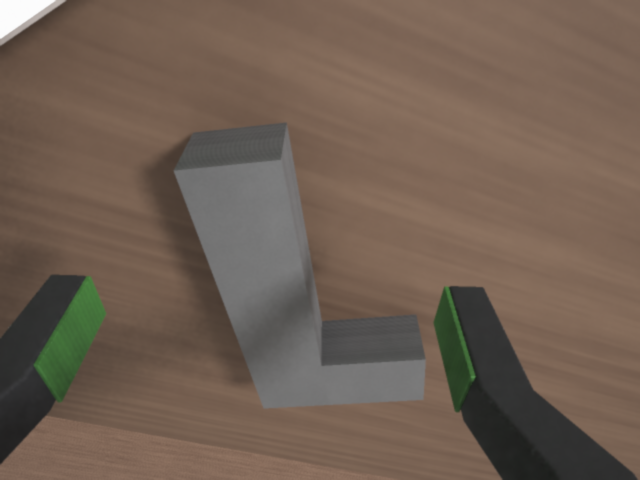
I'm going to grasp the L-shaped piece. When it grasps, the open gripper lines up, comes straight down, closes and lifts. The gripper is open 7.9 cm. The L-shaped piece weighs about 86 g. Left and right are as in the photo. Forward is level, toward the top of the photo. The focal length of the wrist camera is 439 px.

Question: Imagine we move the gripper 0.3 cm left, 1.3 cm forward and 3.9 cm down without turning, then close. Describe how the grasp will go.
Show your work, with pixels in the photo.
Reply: Open fingertips: [128, 162] and [408, 171]
Their height above the table: 1.1 cm
Way in: clear.
The fingers overlap it by 1.1 cm from their tips.
Width at the pads: 2.8 cm
Once gripped, the pads press on it head-on.
Weight: about 86 g
Center of mass: [300, 311], 6.5 cm horizontally from the middle of where it's gripped
The pads can hold that.
Answer: It's held firmly, and lifts cleanly.

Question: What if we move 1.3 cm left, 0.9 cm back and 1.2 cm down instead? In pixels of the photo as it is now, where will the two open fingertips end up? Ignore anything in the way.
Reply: [79, 285] and [375, 294]
